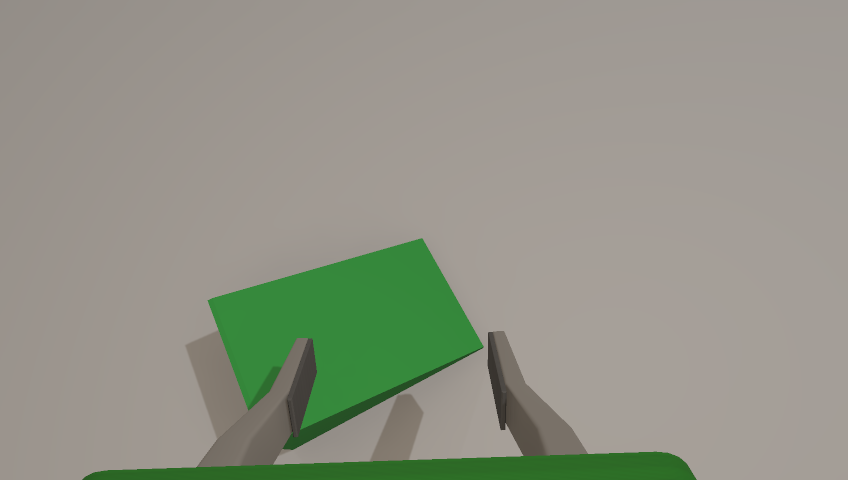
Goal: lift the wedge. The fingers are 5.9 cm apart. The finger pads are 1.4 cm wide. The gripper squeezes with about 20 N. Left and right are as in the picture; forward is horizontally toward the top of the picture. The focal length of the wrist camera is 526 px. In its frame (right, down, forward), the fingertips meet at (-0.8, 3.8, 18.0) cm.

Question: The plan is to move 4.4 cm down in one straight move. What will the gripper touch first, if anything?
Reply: The wedge

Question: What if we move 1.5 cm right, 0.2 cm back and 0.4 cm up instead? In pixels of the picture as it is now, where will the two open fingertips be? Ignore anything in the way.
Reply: (358, 357) and (535, 351)

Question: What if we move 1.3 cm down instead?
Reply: (322, 361) and (484, 356)

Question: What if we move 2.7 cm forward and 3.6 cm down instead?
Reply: (337, 306) and (476, 301)
